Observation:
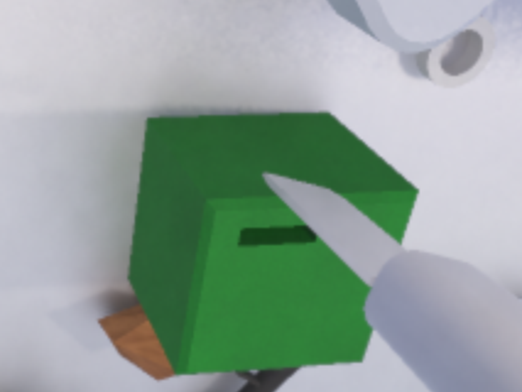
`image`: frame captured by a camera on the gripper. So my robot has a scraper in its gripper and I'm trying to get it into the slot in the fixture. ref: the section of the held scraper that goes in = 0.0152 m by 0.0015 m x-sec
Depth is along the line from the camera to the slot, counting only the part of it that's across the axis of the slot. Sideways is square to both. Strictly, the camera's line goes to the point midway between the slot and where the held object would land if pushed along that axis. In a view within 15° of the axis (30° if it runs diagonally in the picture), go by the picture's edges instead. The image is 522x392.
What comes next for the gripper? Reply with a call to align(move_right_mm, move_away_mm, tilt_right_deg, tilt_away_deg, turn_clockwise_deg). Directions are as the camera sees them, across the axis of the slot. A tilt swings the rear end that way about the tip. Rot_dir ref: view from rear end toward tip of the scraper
align(-9.4, 11.3, -1, 12, -13)
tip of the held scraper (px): (295, 182)
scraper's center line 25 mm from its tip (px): (335, 217)
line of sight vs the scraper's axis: 23 deg
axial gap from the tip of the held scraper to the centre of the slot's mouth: 0.52 cm
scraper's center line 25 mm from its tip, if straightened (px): (347, 239)
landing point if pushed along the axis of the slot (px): (285, 171)
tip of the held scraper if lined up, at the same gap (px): (287, 246)
